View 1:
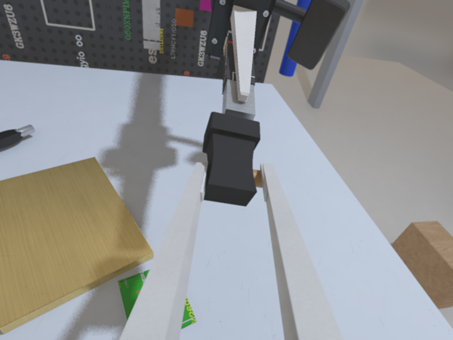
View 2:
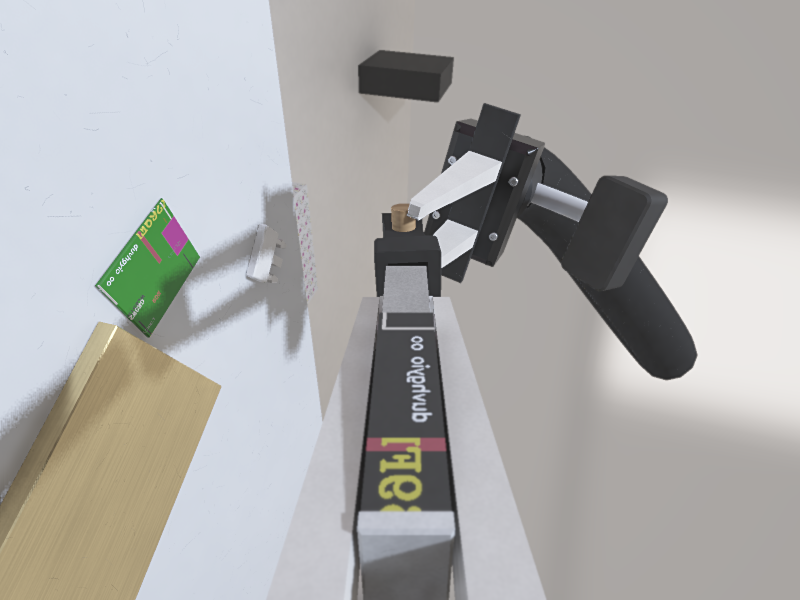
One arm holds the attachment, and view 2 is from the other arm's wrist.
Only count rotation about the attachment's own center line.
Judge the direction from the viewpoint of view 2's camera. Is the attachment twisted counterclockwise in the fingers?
Yes
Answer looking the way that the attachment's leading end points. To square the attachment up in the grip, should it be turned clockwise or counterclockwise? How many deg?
15.9 deg counterclockwise
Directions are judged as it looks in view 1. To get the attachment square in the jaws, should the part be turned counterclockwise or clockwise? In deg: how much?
15.9 deg counterclockwise
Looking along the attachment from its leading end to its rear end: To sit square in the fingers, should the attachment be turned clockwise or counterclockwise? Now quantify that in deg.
15.9 deg clockwise
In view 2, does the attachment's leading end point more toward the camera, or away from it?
Toward
